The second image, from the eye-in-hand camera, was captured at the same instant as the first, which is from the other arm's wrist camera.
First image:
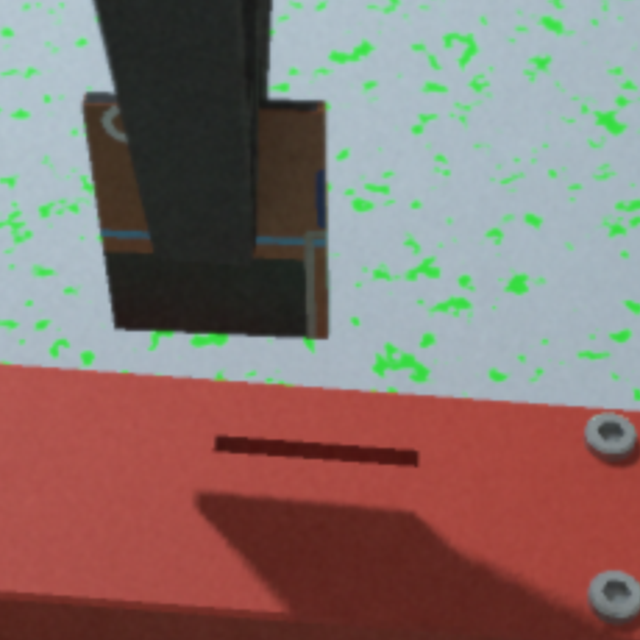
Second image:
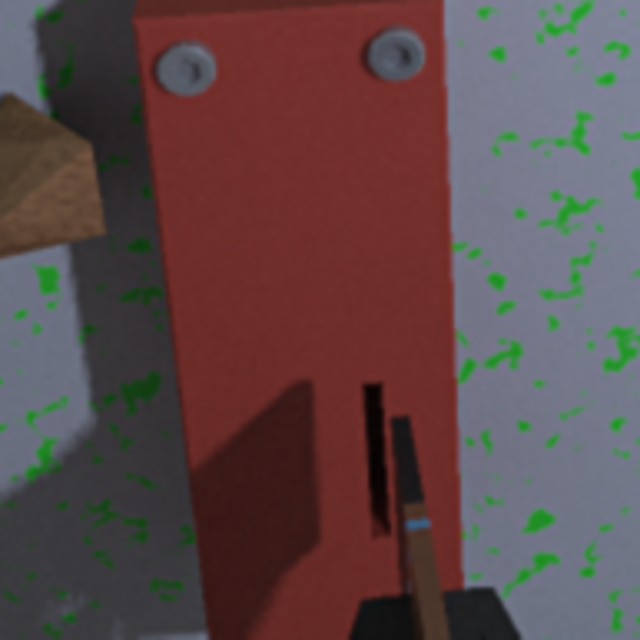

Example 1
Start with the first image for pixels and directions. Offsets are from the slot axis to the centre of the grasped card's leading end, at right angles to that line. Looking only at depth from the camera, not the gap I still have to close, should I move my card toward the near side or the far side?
Toward the near side.
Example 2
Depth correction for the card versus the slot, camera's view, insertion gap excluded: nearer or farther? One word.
nearer
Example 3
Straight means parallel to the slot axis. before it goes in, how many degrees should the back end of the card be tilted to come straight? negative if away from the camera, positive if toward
+3.6°
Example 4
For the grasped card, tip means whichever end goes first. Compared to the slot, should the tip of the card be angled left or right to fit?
Left.
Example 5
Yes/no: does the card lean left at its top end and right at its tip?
yes
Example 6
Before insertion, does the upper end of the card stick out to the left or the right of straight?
left
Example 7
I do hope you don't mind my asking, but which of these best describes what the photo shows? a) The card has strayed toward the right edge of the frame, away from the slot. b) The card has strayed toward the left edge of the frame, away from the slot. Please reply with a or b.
b
